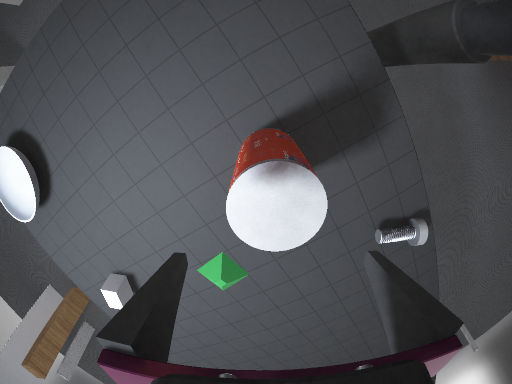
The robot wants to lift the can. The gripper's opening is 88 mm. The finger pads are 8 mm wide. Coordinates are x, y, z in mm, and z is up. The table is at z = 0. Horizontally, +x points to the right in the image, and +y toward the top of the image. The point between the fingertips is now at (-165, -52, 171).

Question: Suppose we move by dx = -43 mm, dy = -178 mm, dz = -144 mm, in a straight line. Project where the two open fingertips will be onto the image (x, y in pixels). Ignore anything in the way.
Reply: (201, 290) and (265, 292)

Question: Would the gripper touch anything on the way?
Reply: No
